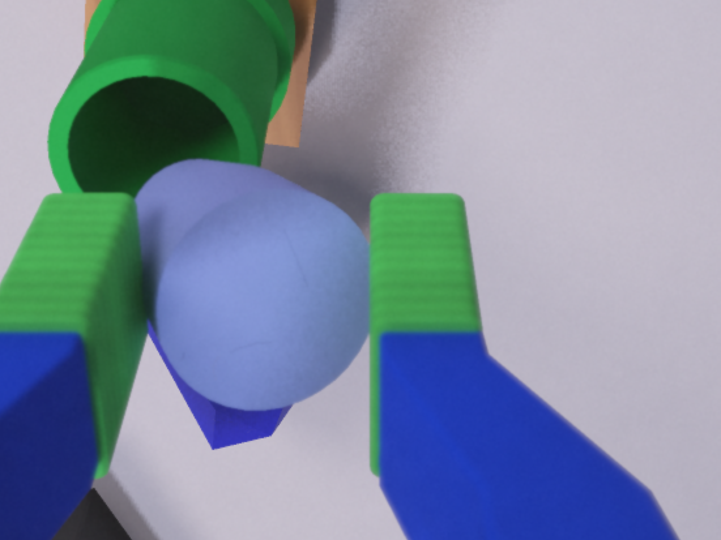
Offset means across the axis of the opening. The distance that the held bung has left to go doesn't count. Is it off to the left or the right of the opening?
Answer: right
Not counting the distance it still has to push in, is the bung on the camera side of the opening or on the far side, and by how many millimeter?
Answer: On the far side, 2.7 mm.
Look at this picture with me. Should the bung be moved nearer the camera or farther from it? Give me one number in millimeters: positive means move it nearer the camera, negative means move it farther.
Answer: +2.7 mm
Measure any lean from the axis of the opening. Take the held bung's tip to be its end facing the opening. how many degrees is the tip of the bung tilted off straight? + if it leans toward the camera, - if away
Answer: -20°
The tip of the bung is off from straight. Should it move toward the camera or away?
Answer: toward
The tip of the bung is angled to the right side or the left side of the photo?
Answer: It is angled to the left side.
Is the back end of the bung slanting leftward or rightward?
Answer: It slants rightward.
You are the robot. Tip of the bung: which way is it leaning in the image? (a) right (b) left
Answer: b
